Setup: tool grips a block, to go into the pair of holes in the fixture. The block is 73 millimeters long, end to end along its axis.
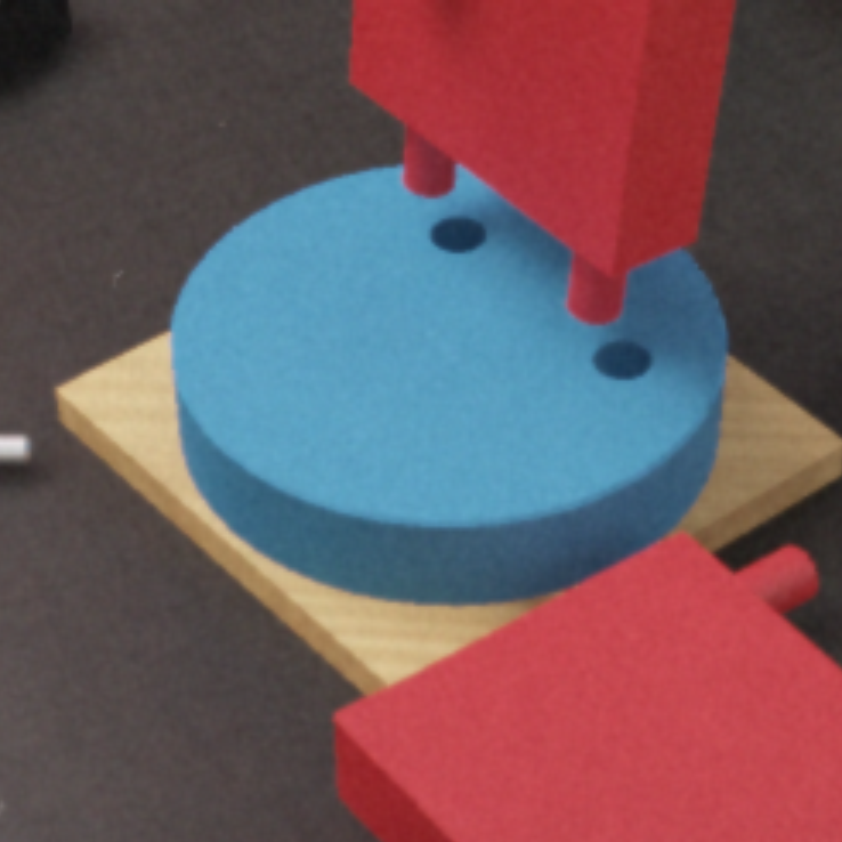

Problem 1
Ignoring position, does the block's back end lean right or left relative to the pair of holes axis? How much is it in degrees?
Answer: right, 4°

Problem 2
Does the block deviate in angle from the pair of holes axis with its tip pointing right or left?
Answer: left

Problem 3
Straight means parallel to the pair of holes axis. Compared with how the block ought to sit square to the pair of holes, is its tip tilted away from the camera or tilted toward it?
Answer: Toward it

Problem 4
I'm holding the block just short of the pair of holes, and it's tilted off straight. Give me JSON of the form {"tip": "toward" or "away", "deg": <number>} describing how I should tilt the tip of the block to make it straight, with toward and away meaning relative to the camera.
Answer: {"tip": "away", "deg": 3}

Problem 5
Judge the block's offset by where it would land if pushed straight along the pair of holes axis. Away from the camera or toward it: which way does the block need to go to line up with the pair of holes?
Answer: toward

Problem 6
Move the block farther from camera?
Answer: No

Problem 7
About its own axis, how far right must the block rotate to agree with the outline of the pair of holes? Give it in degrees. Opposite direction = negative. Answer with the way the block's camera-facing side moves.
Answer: 0

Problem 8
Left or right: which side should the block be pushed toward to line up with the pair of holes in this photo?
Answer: right

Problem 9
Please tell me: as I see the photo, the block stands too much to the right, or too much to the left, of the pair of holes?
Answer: Too much to the left
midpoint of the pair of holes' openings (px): (538, 296)
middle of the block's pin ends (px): (509, 247)
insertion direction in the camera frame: [-0.02, 0.60, 0.80]
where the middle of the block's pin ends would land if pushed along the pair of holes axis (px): (509, 279)
